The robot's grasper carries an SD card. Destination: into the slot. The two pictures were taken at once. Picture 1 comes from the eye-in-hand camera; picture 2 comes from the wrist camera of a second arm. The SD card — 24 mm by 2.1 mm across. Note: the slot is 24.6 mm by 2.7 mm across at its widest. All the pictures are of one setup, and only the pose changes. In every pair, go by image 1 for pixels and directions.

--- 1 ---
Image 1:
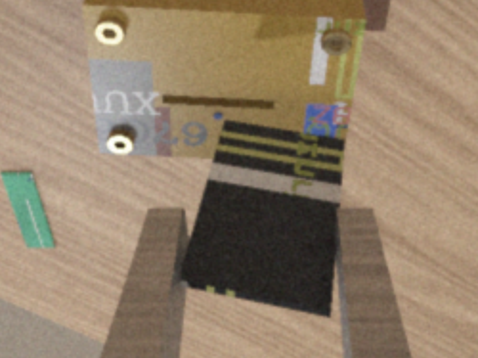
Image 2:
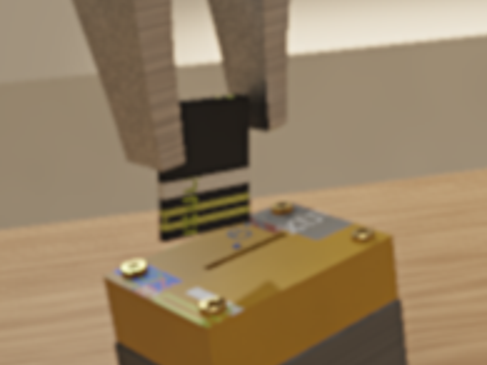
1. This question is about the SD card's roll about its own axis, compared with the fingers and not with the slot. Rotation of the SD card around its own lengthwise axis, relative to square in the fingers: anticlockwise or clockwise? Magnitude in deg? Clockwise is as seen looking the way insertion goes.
Clockwise, 4°

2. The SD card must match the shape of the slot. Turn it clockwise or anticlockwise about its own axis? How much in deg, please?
Clockwise, 1°

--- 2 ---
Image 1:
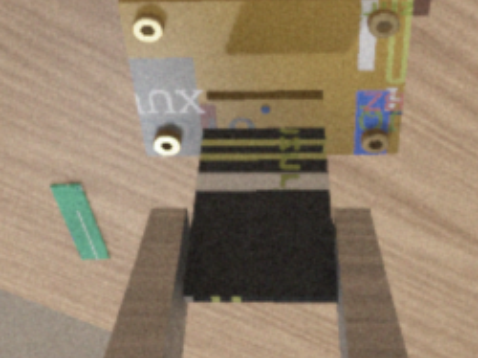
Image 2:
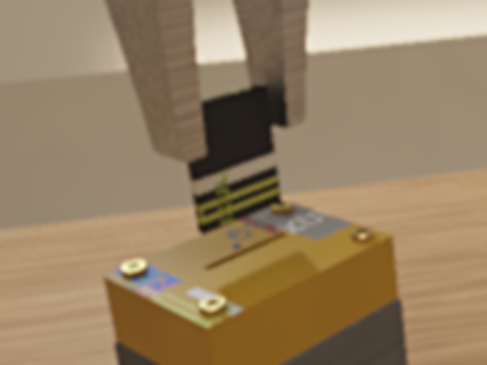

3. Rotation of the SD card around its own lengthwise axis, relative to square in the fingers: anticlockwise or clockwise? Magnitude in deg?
0°

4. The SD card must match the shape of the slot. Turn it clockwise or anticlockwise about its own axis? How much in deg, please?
0°

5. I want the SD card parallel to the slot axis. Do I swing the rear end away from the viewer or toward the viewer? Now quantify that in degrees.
0°

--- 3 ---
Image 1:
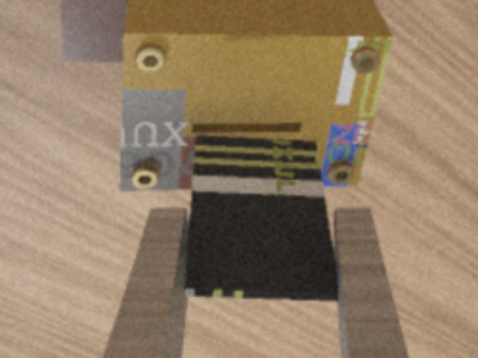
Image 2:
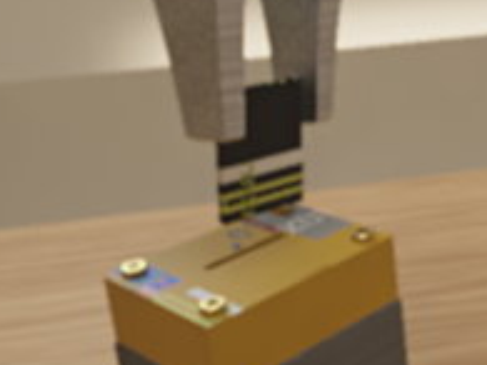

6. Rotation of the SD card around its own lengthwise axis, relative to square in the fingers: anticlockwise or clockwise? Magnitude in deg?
Clockwise, 8°

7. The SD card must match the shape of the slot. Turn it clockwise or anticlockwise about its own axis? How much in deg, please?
Clockwise, 1°

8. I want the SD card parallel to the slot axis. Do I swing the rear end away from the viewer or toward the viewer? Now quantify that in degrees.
Away, 3°

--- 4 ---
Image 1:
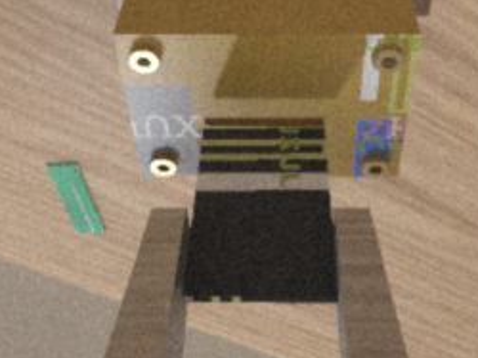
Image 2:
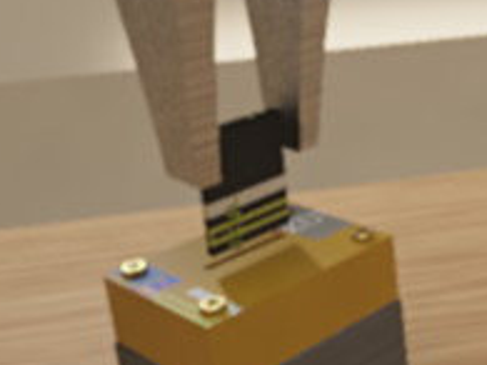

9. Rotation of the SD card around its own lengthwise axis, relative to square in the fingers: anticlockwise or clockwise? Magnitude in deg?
0°

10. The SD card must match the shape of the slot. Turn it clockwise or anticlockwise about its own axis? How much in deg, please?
Clockwise, 1°

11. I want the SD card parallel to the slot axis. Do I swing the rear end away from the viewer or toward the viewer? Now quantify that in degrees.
Away, 4°
